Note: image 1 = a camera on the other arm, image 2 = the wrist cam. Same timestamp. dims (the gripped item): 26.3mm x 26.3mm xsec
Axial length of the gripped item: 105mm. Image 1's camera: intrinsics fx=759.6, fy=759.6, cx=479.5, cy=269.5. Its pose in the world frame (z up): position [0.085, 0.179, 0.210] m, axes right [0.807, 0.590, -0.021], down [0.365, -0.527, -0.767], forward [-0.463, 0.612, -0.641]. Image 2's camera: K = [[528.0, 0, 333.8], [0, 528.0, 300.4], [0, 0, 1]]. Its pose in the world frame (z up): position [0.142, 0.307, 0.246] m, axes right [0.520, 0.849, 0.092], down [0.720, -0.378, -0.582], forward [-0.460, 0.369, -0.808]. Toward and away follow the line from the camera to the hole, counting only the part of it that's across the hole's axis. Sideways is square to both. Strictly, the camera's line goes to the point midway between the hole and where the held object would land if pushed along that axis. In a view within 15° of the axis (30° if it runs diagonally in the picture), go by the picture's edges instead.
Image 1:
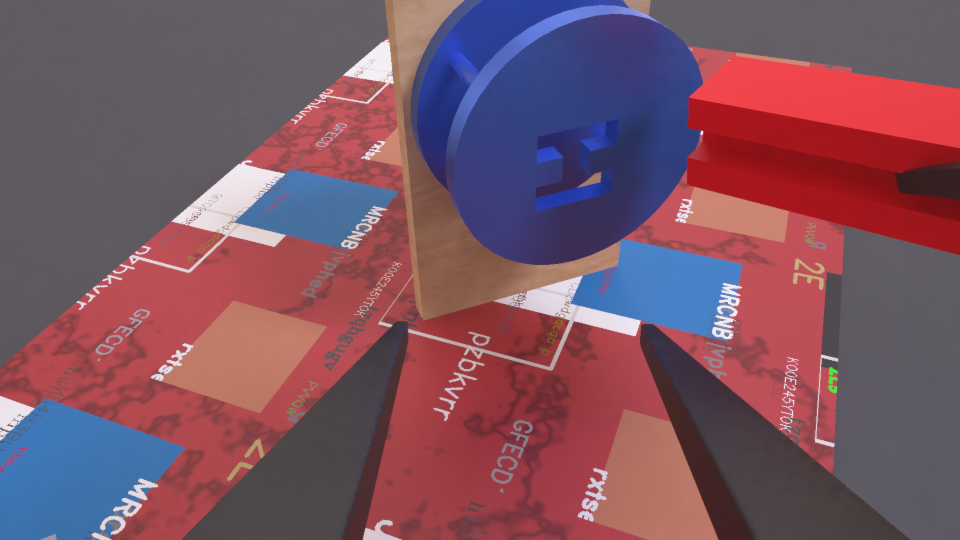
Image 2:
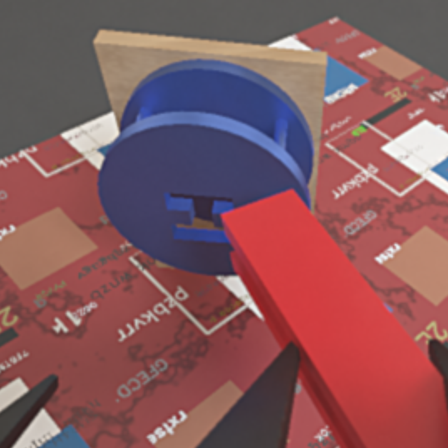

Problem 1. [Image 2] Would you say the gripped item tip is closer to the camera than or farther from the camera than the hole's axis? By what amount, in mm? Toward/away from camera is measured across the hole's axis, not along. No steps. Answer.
Closer, 26.2 mm

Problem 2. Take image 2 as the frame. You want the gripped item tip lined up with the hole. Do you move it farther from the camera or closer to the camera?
Farther

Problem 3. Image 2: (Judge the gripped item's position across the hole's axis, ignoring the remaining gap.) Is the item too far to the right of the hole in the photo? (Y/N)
Y

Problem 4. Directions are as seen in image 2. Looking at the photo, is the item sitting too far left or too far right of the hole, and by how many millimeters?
Too far right, 23.0 mm

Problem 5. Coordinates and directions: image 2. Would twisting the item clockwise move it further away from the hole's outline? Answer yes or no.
No

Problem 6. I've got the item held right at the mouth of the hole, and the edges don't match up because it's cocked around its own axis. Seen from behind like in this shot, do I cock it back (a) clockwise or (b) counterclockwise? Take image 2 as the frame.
a

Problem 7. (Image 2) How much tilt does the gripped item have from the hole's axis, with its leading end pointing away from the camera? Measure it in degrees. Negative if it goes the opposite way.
13.3

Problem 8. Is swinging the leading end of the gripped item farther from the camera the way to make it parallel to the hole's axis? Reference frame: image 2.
No

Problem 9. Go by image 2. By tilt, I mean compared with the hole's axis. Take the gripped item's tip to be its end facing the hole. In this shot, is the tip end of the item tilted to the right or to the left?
It's tilted to the left.

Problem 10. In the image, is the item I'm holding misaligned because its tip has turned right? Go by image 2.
No
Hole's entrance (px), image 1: [576, 166]
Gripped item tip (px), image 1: [710, 120]
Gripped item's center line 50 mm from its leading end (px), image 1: [909, 160]
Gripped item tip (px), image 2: [262, 230]
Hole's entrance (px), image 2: [201, 219]
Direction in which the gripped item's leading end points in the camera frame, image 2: [-0.48, -0.67, 0.57]
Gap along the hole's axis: 23.7 mm
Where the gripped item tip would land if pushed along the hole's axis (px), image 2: [268, 185]
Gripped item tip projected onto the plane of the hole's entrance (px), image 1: [663, 84]

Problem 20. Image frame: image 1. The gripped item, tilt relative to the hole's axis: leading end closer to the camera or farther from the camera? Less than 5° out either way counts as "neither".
Closer

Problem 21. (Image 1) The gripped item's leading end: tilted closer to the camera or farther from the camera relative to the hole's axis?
Closer
